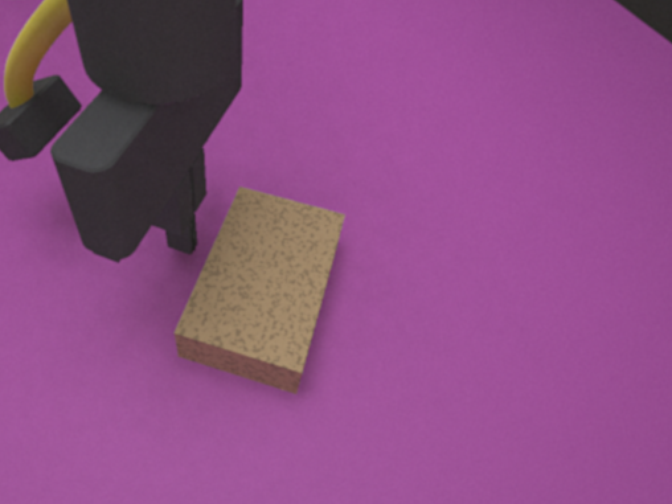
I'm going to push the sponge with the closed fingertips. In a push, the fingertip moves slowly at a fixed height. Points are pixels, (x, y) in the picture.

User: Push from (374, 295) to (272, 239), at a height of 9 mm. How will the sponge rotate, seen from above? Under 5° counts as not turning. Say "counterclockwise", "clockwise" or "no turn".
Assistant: counterclockwise

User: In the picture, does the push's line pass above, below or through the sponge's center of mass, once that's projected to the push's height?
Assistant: Above it

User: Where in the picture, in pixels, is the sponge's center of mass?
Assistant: (265, 282)

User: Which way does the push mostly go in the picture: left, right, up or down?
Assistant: left
